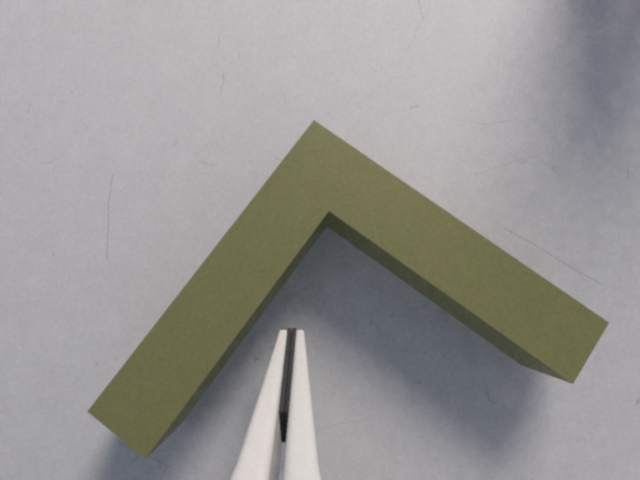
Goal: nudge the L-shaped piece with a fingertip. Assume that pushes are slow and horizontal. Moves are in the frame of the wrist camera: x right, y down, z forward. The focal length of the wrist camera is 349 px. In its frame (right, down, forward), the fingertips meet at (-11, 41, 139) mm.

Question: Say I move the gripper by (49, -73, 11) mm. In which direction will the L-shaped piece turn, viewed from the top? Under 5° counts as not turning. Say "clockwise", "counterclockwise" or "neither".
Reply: neither

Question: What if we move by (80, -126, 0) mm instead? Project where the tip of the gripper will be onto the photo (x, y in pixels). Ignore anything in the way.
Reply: (494, 25)

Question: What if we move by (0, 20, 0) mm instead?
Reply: (292, 393)

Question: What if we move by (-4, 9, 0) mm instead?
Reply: (281, 365)

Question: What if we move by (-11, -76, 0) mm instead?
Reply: (266, 152)
